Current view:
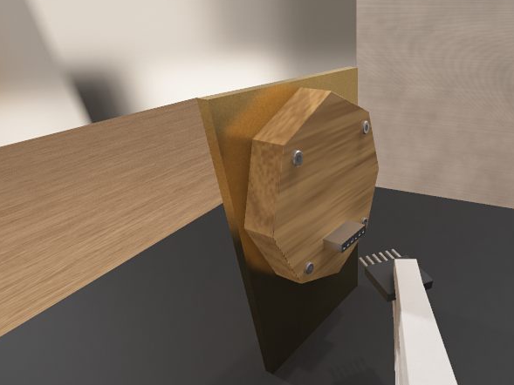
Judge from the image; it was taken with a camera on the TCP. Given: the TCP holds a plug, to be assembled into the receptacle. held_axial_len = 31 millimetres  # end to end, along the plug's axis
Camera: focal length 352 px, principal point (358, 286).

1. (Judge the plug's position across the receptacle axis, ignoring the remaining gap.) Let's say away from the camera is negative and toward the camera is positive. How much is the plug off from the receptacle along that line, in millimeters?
-4.9 mm
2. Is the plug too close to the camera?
No.
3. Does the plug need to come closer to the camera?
Yes.
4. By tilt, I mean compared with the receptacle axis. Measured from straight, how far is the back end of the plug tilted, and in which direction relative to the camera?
28.1°, toward the camera
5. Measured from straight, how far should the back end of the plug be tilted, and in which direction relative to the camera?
28.1°, away from the camera
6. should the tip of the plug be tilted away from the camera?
no
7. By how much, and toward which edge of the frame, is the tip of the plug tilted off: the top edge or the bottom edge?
19.7° toward the top edge
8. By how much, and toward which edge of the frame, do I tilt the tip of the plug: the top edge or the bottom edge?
19.7° toward the bottom edge
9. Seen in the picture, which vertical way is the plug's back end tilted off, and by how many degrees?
Down, 19.7°
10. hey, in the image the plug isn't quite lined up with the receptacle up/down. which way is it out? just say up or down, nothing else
down
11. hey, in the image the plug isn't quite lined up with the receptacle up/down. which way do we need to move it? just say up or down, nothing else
up
